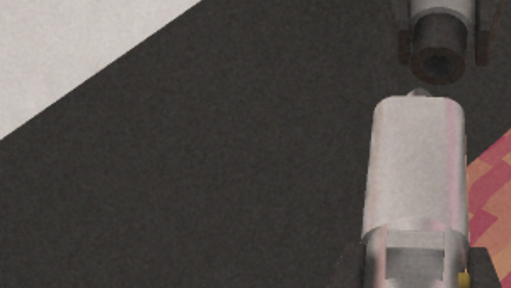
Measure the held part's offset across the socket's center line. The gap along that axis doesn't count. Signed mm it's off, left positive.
3 mm

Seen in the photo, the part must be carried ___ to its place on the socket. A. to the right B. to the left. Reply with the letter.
A

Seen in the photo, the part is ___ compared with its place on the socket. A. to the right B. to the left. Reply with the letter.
B

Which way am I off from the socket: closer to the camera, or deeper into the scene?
Closer to the camera.

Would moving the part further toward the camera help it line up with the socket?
No

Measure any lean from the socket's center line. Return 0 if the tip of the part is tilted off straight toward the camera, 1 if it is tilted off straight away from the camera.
1

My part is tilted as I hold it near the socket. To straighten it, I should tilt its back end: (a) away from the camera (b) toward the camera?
a

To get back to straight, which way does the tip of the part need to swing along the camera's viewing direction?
Toward the camera

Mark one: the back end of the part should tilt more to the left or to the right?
left
